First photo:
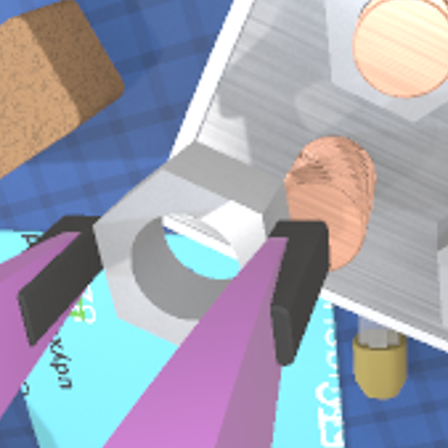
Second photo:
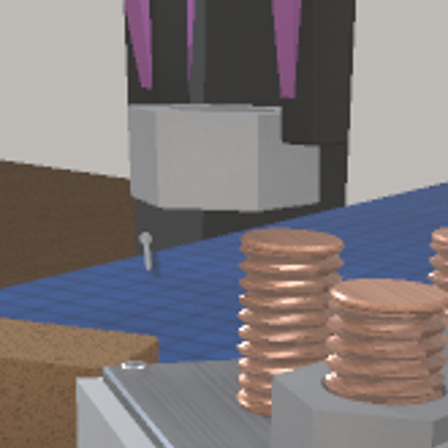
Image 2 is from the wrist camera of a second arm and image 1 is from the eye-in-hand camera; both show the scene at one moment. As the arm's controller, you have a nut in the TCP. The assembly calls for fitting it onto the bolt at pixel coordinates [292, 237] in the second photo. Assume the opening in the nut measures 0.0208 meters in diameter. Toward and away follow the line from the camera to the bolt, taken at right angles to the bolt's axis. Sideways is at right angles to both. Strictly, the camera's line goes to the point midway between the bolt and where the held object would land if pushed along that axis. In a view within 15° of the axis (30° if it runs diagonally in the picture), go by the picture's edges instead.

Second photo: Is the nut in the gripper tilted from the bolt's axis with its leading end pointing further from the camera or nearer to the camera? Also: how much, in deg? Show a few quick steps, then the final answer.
If it were straight, the nut would be seen about 81° from end-on
It's seen about 83° from end-on
Its tail end leans 83 - 81 = 2° further from the camera, so its leading end points nearer to the camera
=> 2 deg nearer
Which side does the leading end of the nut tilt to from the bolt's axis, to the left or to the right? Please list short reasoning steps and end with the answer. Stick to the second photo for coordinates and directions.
Leading end at [224, 200]
10 mm back along its center line: [223, 147]
If it were straight, that would be at [225, 147]
The difference has a component of 2.0 px to the left
At about 5.23 px/mm, that's 2.0 / 5.23 = 0.4 mm
Its tail end leans asin(0.4 / 10) = 2° that way, so its leading end points to the right
=> right
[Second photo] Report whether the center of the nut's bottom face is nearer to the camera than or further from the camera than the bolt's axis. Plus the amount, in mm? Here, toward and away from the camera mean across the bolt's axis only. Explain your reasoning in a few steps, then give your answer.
The second photo: leading end at [224, 200], bolt at [292, 237]
The first photo: leading end at [212, 231], bolt at [315, 230]
Let g be the gap along the axis, d the offset away from the second photo's camera, and s the offset to the right in the second photo
s ≈ -13.1 mm
In the second photo it looks 6.3 mm out along the axis: 0.98 g + 0.18 d = 6.3
In the first photo it looks -18.8 mm across the axis (right is positive): -0.91 d + 0.42 s = -18.8
Solving: g = 3.7 mm, d = 14.6 mm
=> 14.6 mm further
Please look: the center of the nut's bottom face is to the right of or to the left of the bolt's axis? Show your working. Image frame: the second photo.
Leading end at [224, 200], bolt at [292, 237]
Gap along the axis ≈ 3.9 mm
Pushed straight on, it lands at [224, 220]
Its miss has a component of 68.5 px to the left
Scale that way ≈ 5.23 px/mm
Offset = 68.5 / 5.23 = 13.1 mm
=> left
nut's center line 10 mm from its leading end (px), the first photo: [196, 252]
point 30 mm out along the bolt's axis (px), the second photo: [298, 68]
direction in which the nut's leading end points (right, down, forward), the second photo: [-0.03, 0.94, 0.34]
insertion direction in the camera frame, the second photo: [-0.07, 0.93, 0.37]
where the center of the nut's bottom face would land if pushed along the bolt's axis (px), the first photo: [217, 223]
